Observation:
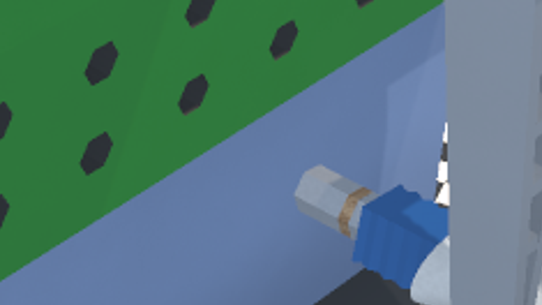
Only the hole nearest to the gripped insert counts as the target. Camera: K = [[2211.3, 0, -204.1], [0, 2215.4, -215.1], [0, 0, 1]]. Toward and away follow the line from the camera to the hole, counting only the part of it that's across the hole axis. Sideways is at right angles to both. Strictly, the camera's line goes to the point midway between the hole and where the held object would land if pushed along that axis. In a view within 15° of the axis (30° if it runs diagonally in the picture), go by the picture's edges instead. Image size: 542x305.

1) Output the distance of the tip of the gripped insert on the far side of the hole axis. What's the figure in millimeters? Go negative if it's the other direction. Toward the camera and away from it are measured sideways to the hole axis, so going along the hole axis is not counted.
-0.2
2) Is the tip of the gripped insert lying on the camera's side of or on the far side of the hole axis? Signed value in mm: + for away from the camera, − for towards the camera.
-0.2
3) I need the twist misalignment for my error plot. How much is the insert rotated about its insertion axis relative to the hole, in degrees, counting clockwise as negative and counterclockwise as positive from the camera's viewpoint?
-9°
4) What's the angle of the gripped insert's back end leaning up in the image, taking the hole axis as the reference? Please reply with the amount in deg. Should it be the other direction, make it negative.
+3
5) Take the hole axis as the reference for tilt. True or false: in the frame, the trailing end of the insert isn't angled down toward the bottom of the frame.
True
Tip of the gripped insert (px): (307, 186)
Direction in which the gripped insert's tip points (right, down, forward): [-0.68, -0.32, 0.66]
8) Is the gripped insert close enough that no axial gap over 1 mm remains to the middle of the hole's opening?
No
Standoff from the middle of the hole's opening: 47.1 mm
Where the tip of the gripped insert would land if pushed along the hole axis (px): (101, 63)
